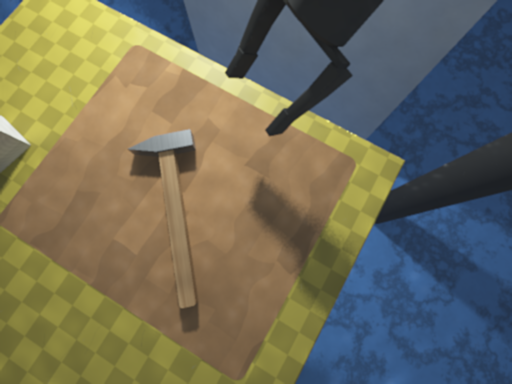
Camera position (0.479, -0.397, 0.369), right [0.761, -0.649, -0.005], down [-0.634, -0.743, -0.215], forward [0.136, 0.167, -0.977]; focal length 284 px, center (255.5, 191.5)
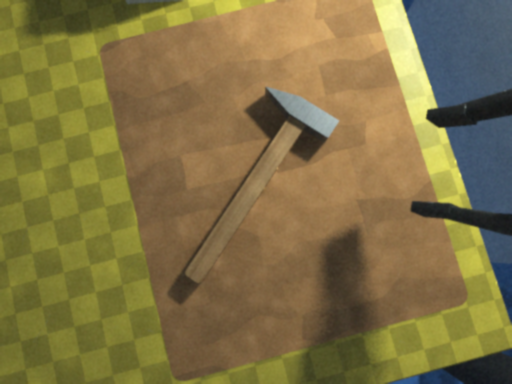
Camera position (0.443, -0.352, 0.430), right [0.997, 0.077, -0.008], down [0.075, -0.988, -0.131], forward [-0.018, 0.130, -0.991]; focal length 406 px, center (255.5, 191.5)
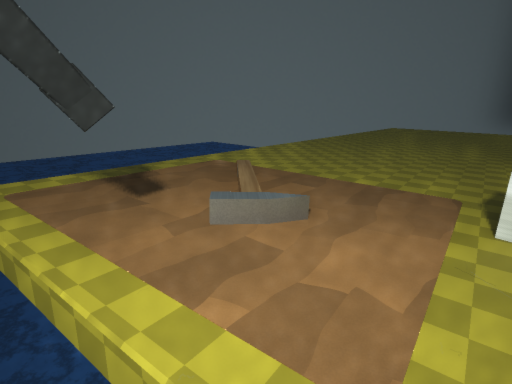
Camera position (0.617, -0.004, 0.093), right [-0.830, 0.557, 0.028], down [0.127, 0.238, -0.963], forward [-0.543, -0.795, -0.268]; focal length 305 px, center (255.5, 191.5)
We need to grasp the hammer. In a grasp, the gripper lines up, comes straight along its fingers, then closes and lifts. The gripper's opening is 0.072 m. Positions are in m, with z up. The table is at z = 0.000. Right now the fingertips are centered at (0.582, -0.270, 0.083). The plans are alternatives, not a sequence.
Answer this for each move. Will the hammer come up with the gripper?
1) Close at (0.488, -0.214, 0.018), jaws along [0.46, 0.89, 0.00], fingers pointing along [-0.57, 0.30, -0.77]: Yes
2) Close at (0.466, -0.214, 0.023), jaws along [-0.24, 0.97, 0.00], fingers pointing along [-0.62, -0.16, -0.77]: No
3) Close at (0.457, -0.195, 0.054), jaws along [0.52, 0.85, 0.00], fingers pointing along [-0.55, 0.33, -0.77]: No
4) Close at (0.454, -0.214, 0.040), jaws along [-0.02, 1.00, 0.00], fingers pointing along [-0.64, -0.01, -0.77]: No
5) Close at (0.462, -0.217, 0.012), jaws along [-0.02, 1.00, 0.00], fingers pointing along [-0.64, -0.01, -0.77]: No
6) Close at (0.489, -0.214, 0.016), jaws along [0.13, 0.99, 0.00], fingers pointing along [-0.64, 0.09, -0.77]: Yes
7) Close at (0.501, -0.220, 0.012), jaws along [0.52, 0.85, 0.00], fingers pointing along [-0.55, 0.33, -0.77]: Yes
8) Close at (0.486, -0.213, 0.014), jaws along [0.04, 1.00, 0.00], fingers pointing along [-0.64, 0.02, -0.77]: Yes
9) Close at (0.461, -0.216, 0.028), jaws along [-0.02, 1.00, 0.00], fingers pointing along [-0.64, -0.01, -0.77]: No
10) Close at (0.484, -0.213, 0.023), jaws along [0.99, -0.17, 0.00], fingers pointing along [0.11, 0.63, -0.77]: No
